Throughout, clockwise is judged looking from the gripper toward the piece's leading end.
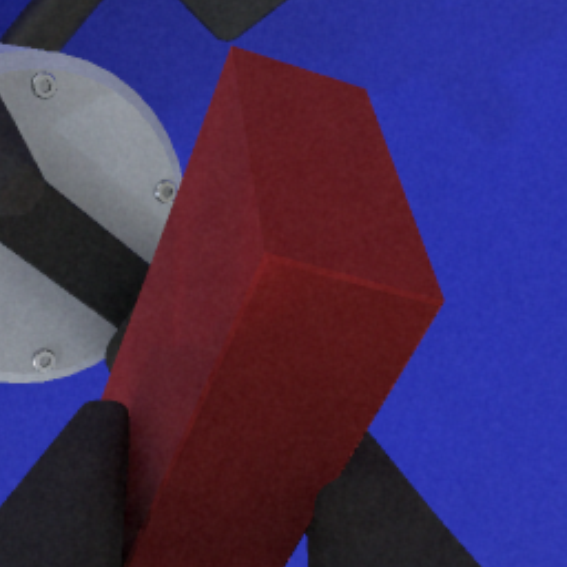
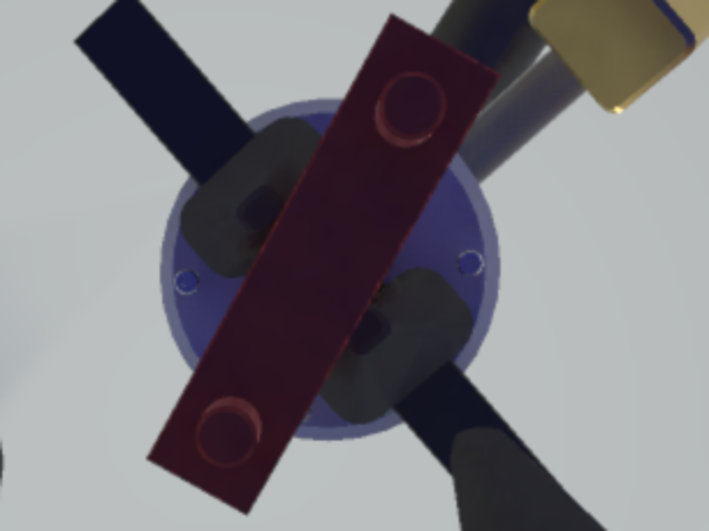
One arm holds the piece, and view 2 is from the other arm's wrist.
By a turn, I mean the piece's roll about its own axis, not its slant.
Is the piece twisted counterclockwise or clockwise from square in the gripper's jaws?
clockwise
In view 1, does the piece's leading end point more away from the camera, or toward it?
away
